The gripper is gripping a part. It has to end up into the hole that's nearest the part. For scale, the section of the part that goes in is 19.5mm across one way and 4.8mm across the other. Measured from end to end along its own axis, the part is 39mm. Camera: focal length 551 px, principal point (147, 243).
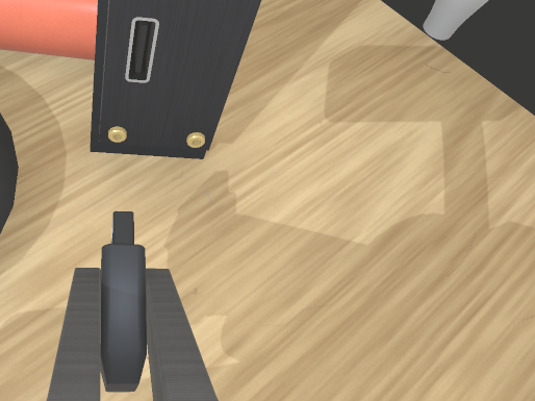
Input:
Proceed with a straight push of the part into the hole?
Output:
Not yet. Swing the part's tail end 8° closer to the camera, pivoting on its tip. Twist it 2° clockwise, as seen from its tail end. Shift the part 5.0 mm right and 15.3 mm closer to the camera. Then guide it straight in.

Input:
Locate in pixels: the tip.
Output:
(121, 227)

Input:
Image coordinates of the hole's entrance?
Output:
(141, 52)

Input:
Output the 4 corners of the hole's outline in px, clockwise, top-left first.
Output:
(135, 19), (156, 21), (146, 80), (128, 79)

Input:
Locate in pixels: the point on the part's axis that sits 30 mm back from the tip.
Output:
(121, 348)

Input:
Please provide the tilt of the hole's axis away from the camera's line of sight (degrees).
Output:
42°

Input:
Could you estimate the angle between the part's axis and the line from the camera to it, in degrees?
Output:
67°

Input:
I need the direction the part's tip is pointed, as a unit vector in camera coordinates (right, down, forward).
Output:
[-0.02, -0.93, 0.37]

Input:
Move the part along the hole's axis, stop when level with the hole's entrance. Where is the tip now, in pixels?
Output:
(123, 93)
